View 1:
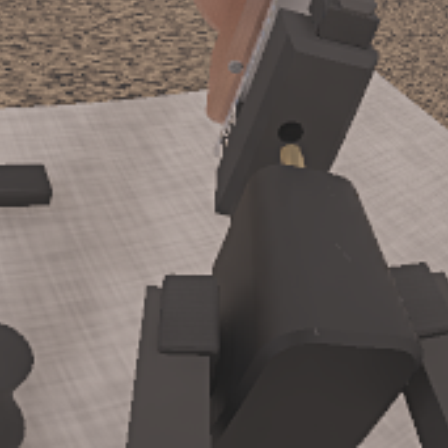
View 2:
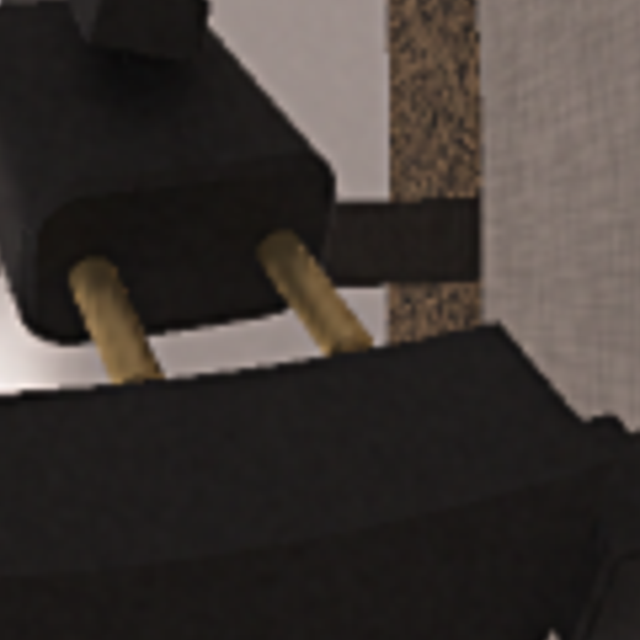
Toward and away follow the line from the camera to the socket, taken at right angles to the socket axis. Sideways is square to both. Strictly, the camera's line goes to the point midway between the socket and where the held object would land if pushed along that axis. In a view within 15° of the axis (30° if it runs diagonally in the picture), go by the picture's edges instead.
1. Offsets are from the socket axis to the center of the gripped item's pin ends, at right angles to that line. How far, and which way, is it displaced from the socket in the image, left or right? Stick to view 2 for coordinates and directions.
2 mm right
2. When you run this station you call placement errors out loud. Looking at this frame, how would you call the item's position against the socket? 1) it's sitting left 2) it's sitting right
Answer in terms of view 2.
2
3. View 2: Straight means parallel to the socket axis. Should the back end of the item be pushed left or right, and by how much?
Right, 3°
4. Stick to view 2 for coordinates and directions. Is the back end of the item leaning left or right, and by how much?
Left, 3°
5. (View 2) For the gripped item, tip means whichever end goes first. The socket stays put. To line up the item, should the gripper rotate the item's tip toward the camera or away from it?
Rotate the tip 4° toward the camera.
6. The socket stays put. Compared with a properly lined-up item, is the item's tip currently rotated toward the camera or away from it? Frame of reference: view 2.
The tip is rotated 4° away from the camera.
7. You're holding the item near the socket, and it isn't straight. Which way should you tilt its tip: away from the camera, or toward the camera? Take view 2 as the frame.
toward
